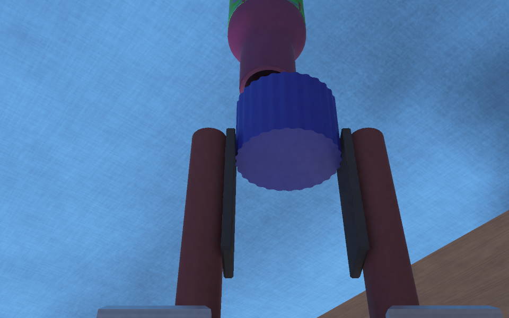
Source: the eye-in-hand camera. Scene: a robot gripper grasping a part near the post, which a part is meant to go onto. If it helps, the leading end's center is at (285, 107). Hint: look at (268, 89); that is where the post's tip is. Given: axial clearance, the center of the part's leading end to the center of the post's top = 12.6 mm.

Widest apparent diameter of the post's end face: 58 px
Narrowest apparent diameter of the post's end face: 46 px
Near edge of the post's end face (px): (266, 65)
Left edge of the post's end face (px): (239, 90)
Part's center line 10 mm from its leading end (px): (287, 143)
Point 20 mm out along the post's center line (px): (269, 146)
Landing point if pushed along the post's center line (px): (283, 73)
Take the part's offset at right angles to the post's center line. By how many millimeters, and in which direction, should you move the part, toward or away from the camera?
4.6 mm away from the camera
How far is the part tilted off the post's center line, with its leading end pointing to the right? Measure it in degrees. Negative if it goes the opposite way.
0.6
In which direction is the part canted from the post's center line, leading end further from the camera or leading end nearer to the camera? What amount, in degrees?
Nearer, 7.7 degrees
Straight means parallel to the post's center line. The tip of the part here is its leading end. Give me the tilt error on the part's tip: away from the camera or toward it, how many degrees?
Toward the camera, 7.7°
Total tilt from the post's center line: 7.7 degrees
